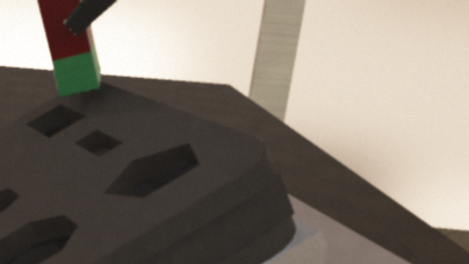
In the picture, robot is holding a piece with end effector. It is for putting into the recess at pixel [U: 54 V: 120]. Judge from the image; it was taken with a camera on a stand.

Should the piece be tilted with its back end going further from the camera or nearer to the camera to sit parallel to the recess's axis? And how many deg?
Nearer, 2.6°
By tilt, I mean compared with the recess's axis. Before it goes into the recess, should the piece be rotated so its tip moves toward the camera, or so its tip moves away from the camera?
It should be rotated so its tip moves away from the camera.
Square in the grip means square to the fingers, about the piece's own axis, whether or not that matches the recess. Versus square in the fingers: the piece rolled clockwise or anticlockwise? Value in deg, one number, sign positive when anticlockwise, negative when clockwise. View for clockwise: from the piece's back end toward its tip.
-13.6
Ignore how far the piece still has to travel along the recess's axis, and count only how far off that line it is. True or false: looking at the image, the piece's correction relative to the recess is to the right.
False
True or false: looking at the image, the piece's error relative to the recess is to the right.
True
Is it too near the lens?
No
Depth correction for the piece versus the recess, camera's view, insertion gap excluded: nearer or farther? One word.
nearer
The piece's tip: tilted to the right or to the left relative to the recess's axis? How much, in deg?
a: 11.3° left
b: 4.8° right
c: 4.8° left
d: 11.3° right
a
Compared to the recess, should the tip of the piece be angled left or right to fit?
Right.
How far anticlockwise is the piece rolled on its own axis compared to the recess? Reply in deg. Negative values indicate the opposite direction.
-23.3
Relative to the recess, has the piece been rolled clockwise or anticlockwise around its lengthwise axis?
Clockwise
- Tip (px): (81, 84)
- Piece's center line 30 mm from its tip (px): (63, 3)
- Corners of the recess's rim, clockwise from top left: (25, 124), (60, 104), (86, 116), (49, 137)
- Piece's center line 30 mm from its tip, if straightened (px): (48, 10)
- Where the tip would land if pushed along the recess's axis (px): (88, 99)
